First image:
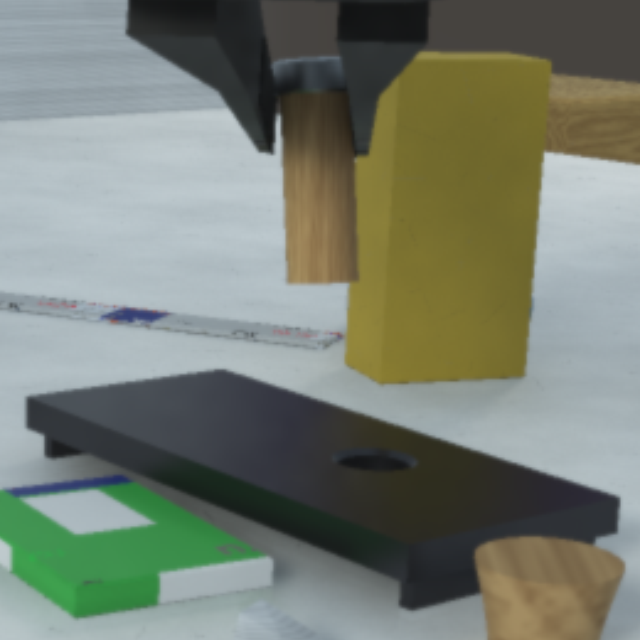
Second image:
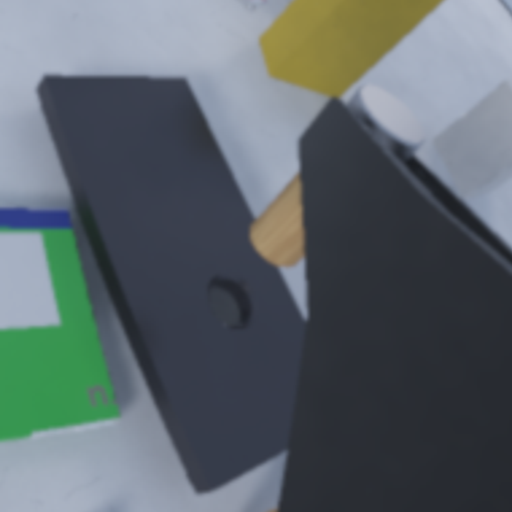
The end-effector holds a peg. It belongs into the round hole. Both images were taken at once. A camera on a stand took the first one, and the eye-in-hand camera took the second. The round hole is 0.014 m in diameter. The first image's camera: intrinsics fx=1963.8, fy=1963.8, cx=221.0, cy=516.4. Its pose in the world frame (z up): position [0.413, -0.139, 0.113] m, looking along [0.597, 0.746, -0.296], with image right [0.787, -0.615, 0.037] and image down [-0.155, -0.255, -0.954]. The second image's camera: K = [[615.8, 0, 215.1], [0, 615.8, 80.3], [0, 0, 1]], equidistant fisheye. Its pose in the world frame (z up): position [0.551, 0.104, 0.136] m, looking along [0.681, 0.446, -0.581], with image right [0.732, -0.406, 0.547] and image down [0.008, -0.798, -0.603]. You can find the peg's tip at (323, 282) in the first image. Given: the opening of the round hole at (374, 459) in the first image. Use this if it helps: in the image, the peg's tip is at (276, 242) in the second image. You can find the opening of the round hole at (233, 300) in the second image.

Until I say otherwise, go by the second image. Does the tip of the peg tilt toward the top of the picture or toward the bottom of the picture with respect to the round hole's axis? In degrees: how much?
9 degrees down

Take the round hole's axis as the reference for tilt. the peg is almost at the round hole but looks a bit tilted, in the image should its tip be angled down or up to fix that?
its tip should be angled up.

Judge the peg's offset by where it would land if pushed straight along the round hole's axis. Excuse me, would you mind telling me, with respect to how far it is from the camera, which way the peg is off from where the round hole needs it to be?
Too near the camera

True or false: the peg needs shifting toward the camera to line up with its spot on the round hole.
False

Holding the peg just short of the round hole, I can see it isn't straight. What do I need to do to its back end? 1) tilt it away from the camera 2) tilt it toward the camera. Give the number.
2

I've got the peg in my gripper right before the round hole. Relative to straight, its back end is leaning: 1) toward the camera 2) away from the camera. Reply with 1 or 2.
2

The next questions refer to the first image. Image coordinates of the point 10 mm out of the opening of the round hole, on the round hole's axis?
(377, 408)

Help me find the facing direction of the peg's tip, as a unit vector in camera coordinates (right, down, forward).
[0.04, 0.99, 0.16]

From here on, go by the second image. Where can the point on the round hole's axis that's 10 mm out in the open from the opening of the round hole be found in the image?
(255, 286)

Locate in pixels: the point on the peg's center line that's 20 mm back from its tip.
(331, 183)

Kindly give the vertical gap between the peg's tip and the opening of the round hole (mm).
34.6

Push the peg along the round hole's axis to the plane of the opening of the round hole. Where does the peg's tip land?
(192, 300)

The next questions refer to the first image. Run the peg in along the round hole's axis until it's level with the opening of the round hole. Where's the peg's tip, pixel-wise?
(313, 464)

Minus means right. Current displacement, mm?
11.4 mm

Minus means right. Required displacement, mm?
-11.4 mm
